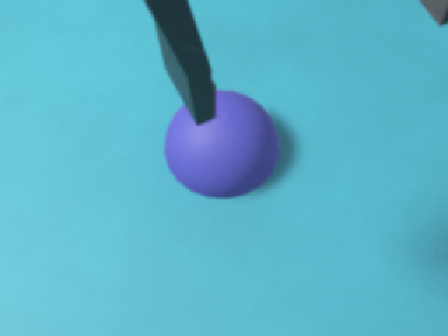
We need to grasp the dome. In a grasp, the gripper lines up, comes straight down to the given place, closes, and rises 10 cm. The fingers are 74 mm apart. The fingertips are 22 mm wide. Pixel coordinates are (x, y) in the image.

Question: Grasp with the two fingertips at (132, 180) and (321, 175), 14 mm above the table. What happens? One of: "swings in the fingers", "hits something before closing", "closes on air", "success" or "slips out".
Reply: slips out
